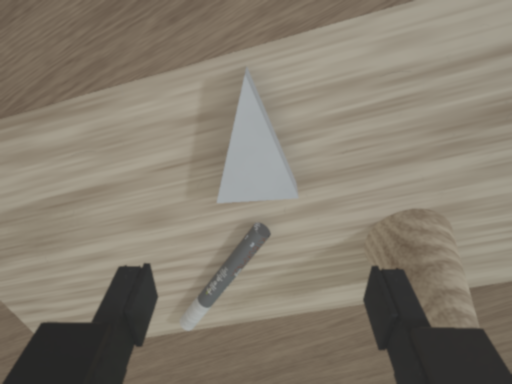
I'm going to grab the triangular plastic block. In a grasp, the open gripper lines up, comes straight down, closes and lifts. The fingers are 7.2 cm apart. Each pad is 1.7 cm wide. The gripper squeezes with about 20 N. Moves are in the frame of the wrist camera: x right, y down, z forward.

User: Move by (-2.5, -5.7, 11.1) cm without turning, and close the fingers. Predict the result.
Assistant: A finger hits the triangular plastic block on the way in.

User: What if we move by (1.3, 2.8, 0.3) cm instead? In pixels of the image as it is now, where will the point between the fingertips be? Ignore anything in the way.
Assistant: (296, 359)
